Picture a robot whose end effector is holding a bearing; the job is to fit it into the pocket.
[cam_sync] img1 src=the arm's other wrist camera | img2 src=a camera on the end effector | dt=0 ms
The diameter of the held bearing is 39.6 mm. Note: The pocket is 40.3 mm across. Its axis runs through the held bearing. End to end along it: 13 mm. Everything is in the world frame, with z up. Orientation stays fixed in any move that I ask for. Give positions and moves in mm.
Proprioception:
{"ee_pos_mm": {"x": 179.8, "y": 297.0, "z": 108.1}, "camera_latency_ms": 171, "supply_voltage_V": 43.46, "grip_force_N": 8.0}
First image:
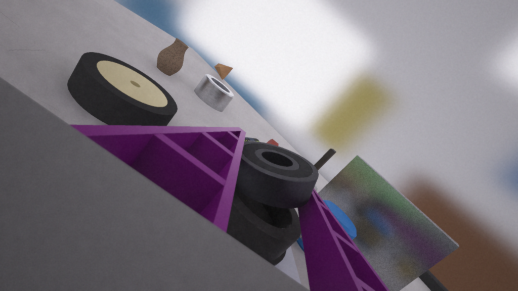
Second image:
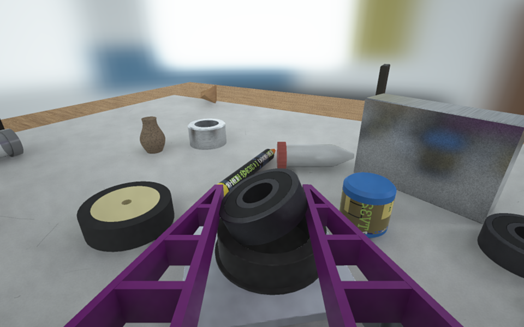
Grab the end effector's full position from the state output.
{"x": 179.8, "y": 297.0, "z": 108.1}
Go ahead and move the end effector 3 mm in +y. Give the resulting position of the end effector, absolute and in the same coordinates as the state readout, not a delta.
{"x": 179.8, "y": 300.0, "z": 108.1}
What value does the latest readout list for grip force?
8.0 N
